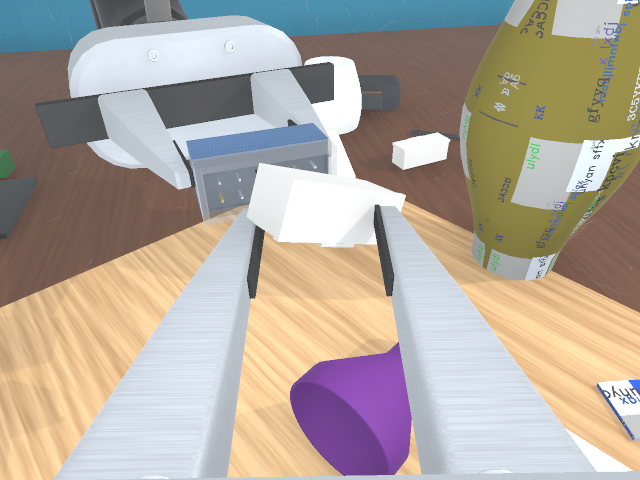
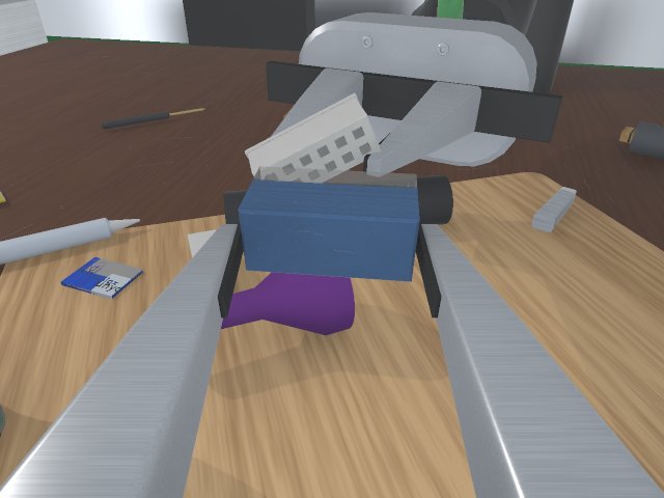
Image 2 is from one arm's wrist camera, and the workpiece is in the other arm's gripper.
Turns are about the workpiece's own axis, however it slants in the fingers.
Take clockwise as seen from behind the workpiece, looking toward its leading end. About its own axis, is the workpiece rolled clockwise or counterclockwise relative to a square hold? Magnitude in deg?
clockwise, 21°
